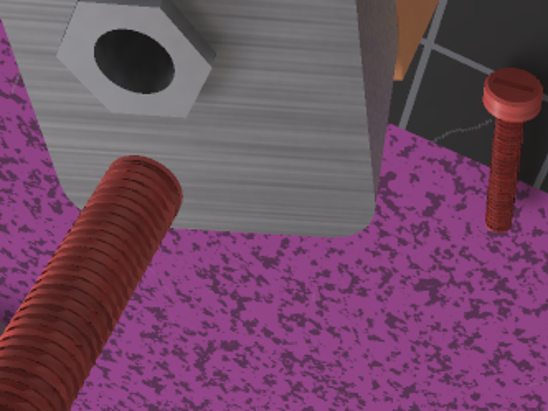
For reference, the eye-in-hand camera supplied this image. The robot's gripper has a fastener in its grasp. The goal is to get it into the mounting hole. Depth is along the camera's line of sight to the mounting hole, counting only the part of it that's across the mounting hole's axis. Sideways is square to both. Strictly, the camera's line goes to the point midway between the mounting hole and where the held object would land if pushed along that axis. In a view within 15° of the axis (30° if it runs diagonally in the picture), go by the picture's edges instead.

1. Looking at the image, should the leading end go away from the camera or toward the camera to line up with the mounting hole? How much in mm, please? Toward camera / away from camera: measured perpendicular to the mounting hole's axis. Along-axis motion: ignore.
Toward, 0.1 mm

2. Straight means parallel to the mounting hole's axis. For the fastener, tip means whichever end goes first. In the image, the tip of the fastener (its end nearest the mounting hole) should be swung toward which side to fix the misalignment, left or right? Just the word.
left

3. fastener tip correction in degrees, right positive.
-8

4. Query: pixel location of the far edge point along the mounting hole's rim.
(126, 89)

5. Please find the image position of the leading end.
(146, 186)

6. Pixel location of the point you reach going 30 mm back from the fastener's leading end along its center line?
(36, 371)

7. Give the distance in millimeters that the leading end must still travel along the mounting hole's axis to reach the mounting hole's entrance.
17.5 mm

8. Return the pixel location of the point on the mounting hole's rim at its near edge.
(142, 33)

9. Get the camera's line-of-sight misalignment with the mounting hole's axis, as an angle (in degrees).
41°

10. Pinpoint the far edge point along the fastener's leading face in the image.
(137, 212)

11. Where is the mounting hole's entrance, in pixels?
(134, 62)

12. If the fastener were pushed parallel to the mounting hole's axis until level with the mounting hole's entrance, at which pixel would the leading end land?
(177, 79)

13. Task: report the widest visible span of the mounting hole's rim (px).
85 px

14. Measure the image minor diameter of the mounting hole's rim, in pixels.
58 px

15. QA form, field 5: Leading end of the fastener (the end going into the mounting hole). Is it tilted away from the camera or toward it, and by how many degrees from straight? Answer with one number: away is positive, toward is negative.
6°
